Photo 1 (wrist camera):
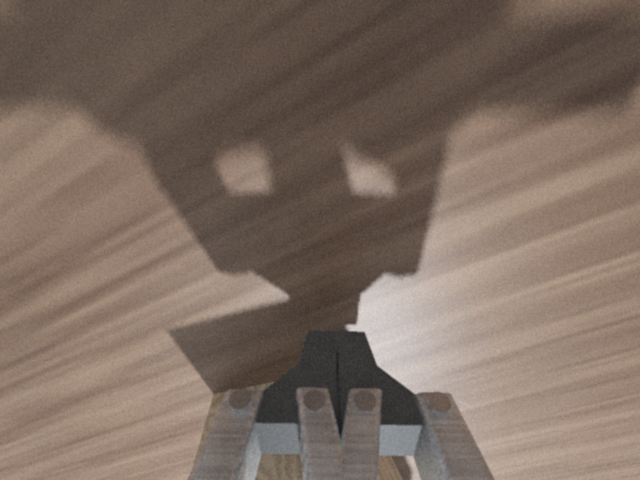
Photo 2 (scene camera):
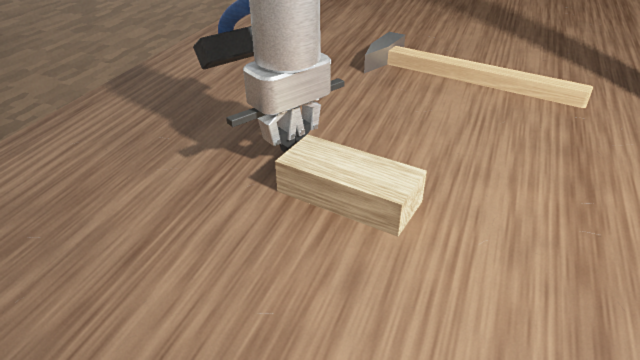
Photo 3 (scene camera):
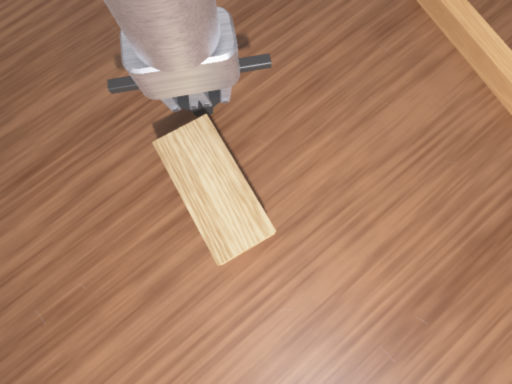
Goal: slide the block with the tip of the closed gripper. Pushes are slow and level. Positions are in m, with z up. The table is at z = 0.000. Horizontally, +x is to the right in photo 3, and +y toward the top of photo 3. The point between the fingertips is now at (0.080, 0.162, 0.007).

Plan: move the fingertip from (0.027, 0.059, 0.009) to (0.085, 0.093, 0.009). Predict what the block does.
It slides, and turns clockwise by about 25° (seen from above).
